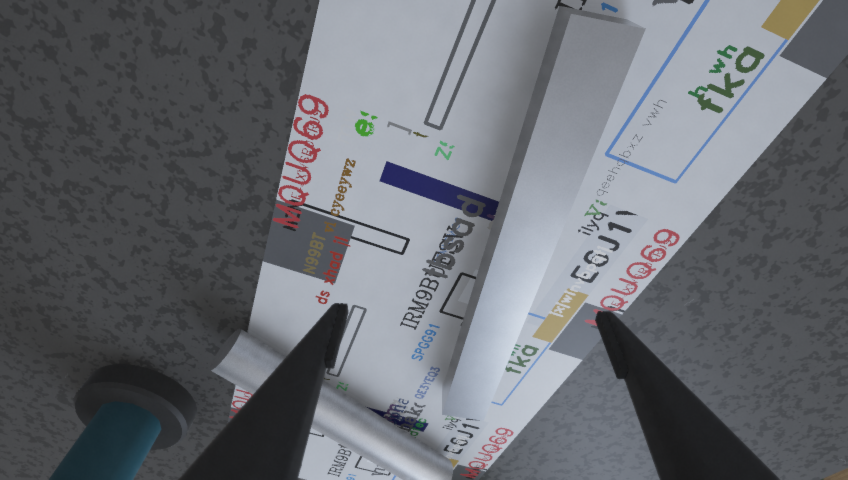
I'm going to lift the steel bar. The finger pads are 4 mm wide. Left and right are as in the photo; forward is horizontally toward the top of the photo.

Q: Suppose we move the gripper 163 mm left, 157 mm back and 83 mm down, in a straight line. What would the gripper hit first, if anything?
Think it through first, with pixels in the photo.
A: Path of the gripper's tip: (470, 311) to (204, 392)
Height above the table: 131 mm to 48 mm
Nothing is in the way.
Answer: Nothing

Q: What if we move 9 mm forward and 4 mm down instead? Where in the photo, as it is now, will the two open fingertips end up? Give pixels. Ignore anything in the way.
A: (347, 276) and (599, 283)

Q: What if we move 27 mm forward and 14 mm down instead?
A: (348, 208) and (601, 214)

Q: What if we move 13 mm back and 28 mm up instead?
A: (334, 414) and (613, 425)

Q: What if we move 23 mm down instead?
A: (360, 261) and (577, 268)

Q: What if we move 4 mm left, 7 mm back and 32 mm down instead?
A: (354, 263) and (557, 269)

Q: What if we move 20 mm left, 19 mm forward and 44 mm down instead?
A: (310, 184) and (518, 188)

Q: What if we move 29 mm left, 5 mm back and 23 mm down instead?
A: (281, 271) and (491, 277)

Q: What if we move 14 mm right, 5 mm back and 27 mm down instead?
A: (402, 266) and (612, 272)
